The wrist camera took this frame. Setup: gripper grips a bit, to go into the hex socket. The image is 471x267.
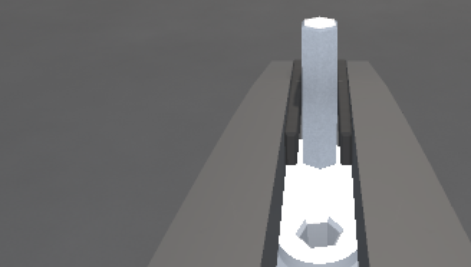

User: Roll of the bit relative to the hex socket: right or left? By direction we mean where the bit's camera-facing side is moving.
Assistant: right
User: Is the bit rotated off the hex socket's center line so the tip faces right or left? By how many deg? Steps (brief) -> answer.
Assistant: Tip at [319, 159]
30 mm back along its center line: [319, 33]
If it were straight, that would be at [319, 33]
The difference has a component of 0.0 px right
At about 4.73 px/mm, that's 0.0 / 4.73 = 0.0 mm
Its back end leans asin(0.0 / 30) = 0° that way
So: 0 degrees
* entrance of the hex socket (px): [319, 231]
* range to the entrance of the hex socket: 14.7 cm
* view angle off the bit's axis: 57 degrees
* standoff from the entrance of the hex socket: 18.6 mm
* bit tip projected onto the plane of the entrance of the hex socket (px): [320, 231]
